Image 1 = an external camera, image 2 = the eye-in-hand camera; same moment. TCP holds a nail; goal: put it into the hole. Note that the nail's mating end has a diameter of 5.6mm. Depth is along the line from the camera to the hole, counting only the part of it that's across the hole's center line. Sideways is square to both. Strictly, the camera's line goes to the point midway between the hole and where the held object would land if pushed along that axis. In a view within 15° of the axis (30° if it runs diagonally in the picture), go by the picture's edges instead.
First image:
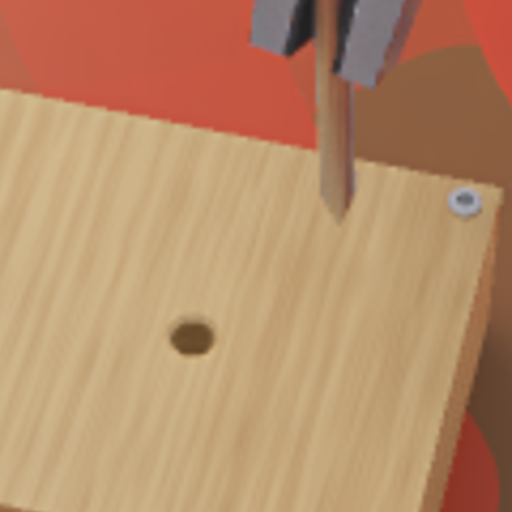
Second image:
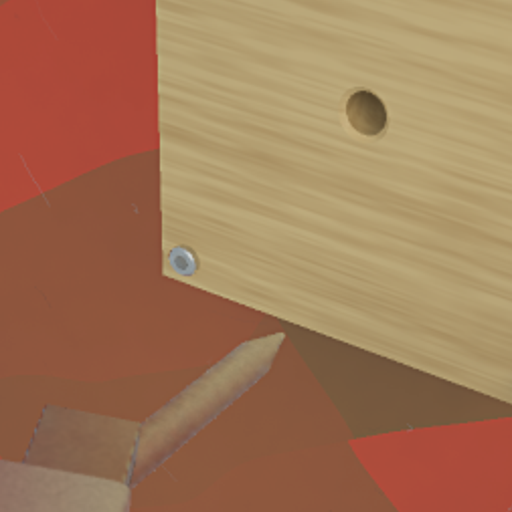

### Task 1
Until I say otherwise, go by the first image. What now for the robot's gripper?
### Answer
Tilt the nail's tail end 2° right, pivoting on its tip. Move the nail 23.8 mm left. Then slide it straight in.

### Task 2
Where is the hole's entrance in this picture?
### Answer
(192, 335)

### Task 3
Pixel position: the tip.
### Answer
(338, 224)

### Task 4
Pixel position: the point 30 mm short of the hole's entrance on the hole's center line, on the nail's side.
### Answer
(190, 227)

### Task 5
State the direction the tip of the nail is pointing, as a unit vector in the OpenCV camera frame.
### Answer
[0.04, 0.65, 0.76]

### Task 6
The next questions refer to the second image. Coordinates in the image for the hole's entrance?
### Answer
(363, 115)

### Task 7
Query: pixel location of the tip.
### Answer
(282, 334)

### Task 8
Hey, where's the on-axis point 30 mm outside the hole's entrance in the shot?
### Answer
(265, 180)

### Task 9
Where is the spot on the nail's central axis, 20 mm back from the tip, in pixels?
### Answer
(209, 395)

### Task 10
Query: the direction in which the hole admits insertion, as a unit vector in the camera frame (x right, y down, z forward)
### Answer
[0.42, -0.52, 0.74]

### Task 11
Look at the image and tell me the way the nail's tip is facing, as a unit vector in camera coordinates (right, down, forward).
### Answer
[0.41, -0.49, 0.77]

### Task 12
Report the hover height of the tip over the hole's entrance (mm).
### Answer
31.9

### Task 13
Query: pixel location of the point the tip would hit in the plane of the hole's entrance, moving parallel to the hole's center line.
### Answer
(377, 250)

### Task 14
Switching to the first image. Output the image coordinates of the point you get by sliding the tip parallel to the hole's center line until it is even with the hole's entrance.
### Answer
(334, 340)

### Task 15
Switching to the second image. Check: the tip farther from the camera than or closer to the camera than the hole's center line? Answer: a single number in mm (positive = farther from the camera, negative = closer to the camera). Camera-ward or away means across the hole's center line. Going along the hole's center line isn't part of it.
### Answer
14.4
